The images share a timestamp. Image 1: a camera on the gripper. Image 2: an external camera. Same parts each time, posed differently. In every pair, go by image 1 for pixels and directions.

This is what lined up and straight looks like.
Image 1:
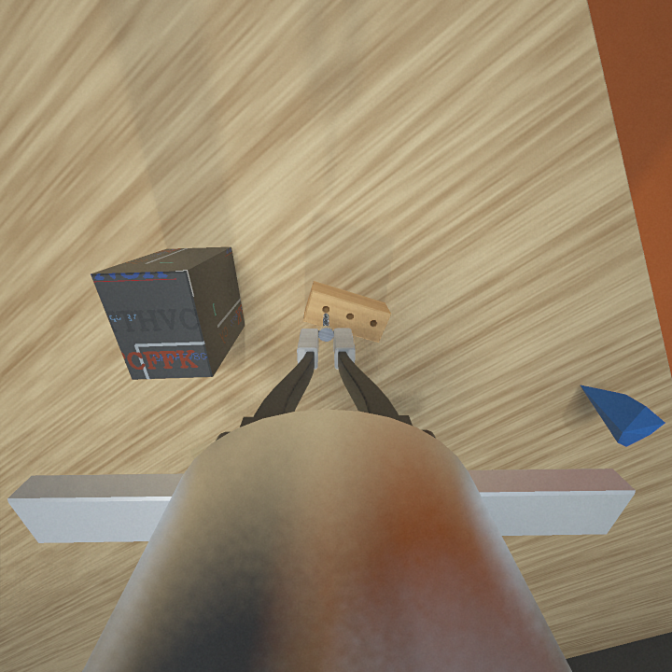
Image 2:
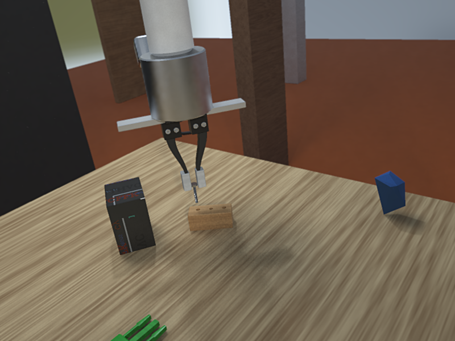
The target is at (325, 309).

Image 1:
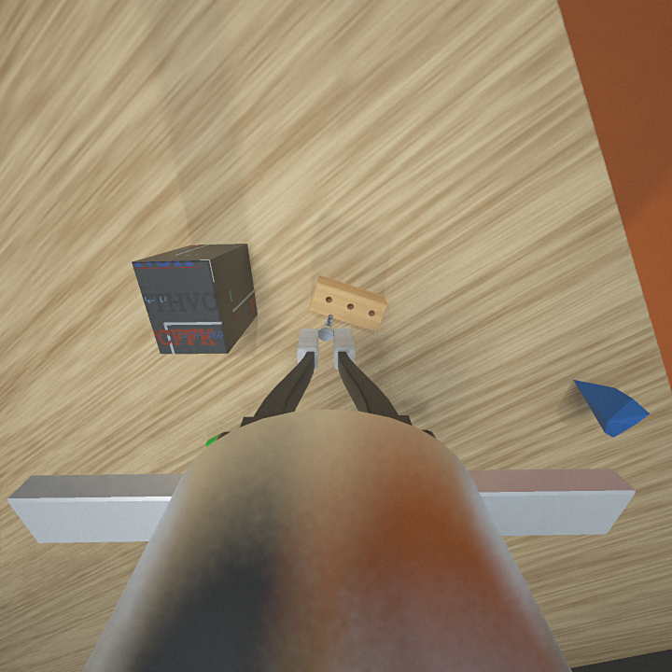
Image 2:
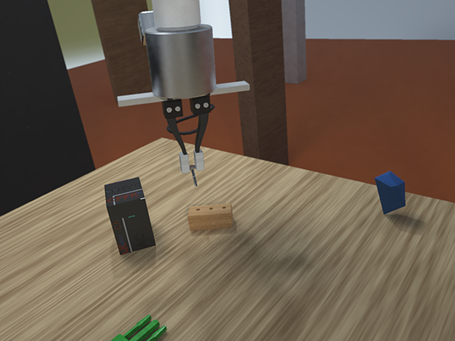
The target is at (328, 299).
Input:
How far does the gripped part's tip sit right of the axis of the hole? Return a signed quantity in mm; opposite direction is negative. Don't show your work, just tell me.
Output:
+2.2
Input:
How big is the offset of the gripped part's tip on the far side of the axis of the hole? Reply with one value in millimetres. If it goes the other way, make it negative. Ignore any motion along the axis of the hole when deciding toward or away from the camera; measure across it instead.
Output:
-0.4
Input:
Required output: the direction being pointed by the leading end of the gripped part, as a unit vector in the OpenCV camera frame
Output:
[0.10, -0.40, 0.91]
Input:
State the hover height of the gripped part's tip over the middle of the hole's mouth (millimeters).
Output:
29.0 mm

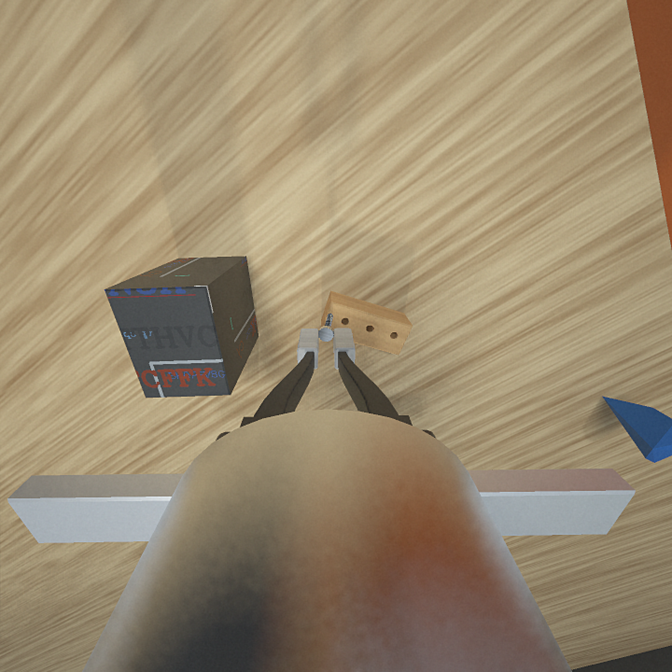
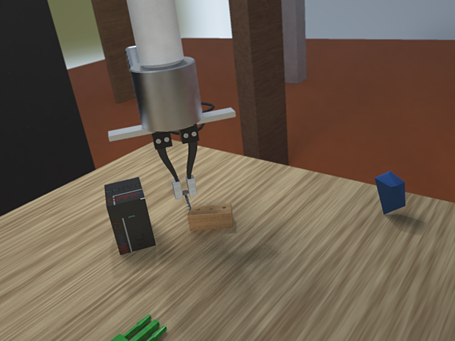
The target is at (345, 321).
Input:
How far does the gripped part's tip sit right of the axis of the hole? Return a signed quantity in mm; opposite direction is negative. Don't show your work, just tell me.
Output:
-7.5
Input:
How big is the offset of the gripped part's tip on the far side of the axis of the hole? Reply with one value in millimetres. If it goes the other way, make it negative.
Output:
-4.3
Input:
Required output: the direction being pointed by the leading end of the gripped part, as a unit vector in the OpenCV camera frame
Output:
[0.09, -0.43, 0.90]
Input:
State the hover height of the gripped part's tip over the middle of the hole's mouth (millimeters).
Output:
0.3 mm

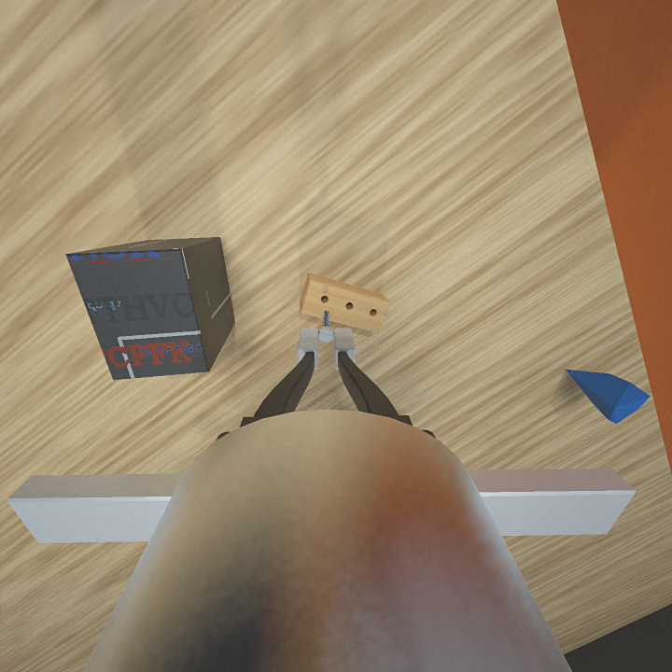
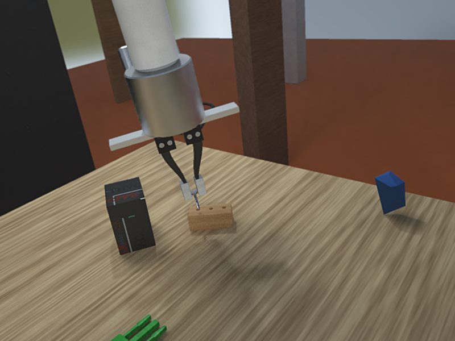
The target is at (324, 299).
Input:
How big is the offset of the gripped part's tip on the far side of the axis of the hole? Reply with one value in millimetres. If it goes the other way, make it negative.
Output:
+5.5
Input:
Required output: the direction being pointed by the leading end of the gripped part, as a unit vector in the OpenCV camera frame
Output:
[-0.01, -0.51, 0.86]
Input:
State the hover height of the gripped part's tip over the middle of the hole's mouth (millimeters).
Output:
5.1 mm

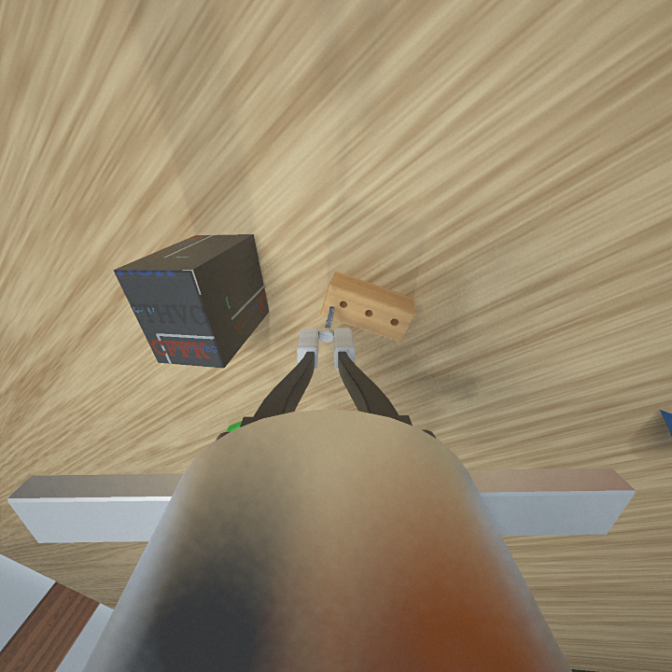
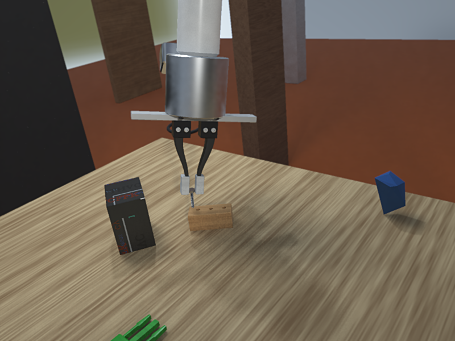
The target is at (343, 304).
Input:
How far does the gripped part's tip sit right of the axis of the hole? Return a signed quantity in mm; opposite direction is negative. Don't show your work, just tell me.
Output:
-4.8
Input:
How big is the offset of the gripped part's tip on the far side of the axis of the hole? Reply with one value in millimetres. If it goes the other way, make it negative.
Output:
+1.8
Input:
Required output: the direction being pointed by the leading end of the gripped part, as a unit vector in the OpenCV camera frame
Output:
[0.13, -0.62, 0.77]
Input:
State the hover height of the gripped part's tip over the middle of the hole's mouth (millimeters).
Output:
4.6 mm
